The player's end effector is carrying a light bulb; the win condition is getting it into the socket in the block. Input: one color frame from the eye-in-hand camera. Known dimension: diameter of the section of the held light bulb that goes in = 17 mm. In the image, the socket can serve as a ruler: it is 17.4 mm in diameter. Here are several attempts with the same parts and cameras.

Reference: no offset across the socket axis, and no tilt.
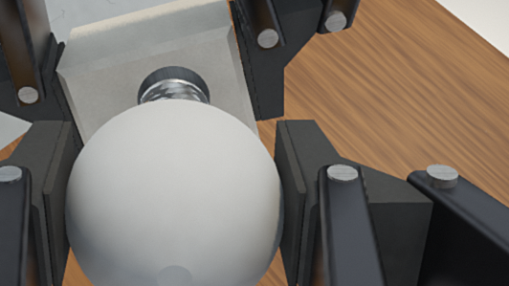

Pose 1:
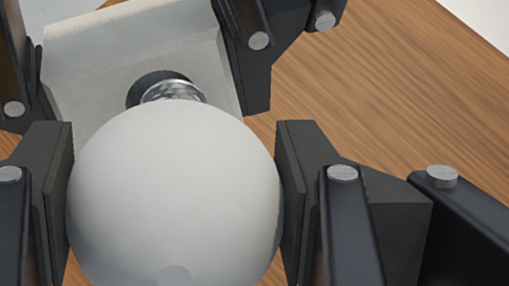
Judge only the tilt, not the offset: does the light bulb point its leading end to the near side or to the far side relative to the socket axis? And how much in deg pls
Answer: Far side, 7 deg
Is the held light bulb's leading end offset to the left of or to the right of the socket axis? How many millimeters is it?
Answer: Right, 2.2 mm

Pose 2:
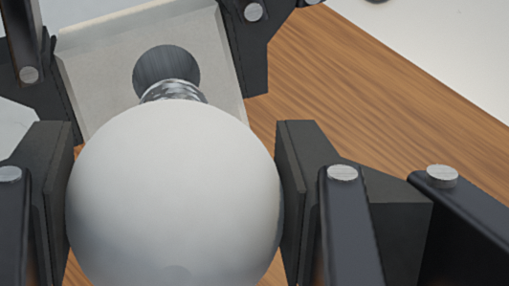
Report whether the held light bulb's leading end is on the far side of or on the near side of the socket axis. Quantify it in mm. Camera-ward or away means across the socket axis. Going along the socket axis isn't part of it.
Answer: Far side, 2.9 mm
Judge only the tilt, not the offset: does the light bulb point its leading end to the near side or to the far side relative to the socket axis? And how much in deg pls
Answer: Near side, 5 deg

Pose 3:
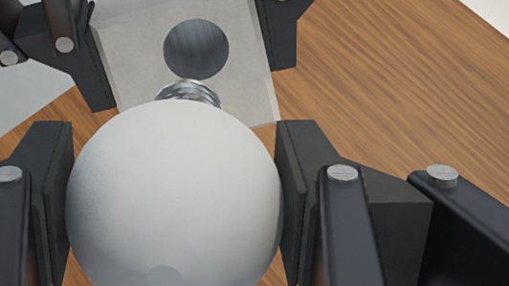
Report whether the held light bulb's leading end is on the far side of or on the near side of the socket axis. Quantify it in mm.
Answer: Far side, 4.3 mm
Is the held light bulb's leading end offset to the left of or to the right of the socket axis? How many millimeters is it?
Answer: Left, 3.0 mm

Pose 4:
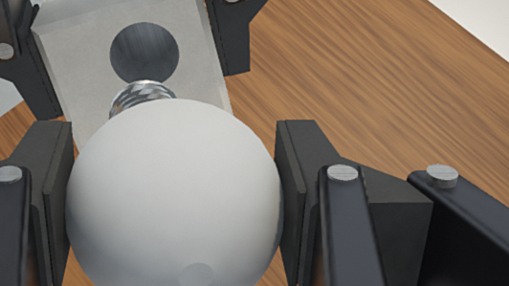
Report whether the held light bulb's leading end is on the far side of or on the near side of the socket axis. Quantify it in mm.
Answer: Far side, 6.9 mm
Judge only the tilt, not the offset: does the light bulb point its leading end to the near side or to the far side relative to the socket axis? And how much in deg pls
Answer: 0 deg

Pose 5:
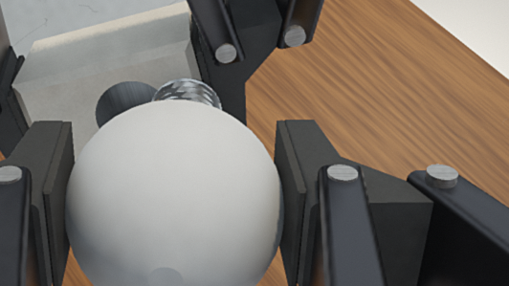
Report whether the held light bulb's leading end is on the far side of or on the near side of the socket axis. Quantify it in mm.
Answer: Near side, 2.5 mm
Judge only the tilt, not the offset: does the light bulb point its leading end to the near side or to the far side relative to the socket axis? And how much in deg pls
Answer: Near side, 1 deg
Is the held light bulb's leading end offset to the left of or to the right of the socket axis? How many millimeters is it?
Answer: Right, 12.3 mm

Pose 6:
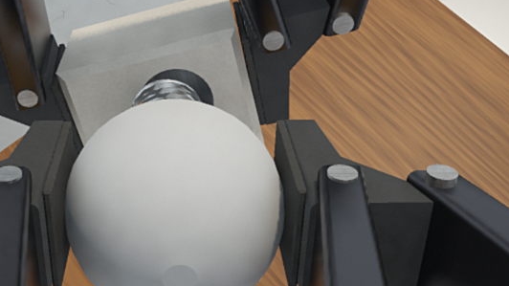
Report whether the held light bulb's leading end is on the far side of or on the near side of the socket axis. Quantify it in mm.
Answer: Far side, 0.9 mm
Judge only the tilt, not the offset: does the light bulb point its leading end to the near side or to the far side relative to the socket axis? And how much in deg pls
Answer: 0 deg
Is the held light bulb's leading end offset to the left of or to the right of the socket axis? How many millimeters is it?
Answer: Left, 2.3 mm

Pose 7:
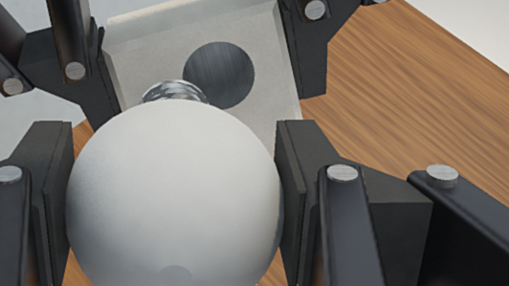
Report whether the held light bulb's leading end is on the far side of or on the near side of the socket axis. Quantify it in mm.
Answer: Far side, 3.1 mm
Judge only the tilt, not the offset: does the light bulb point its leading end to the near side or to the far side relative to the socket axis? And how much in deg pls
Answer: Near side, 4 deg
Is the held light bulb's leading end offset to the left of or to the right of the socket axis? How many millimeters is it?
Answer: Left, 11.9 mm
